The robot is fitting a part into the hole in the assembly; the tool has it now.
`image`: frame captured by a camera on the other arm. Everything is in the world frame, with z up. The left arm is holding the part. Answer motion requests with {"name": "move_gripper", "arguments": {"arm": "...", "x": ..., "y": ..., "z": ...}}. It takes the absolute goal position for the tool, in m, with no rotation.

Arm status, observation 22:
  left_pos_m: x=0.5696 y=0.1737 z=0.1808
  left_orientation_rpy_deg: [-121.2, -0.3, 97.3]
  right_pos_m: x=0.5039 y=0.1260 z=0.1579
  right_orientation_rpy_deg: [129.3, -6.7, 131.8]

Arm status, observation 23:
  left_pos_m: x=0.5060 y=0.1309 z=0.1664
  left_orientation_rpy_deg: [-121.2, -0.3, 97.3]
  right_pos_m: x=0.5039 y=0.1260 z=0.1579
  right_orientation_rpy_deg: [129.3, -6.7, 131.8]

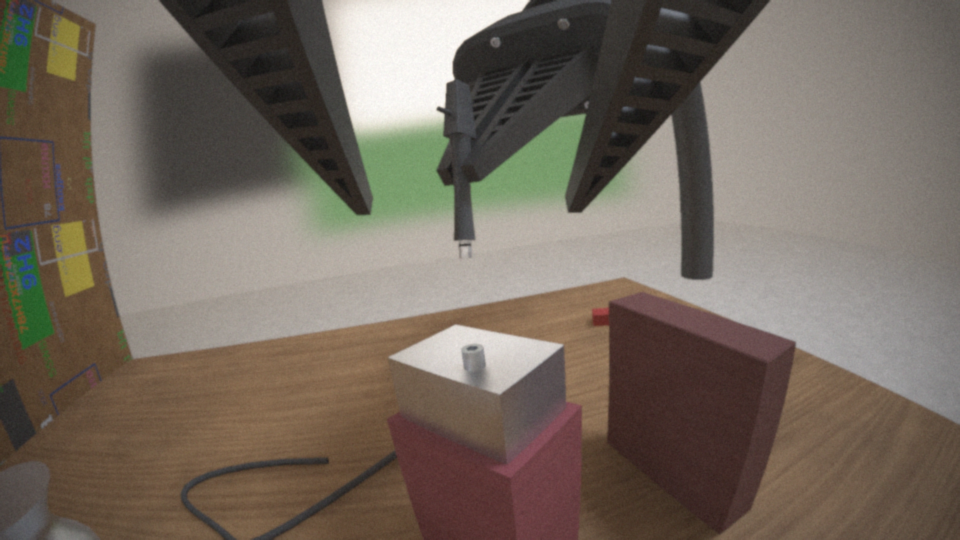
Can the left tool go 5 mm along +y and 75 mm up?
{"name": "move_gripper", "arguments": {"arm": "left", "x": 0.5060, "y": 0.1359, "z": 0.2414}}

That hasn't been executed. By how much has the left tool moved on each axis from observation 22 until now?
x=-0.0636 y=-0.0428 z=-0.0144

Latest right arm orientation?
[129.3, -6.7, 131.8]
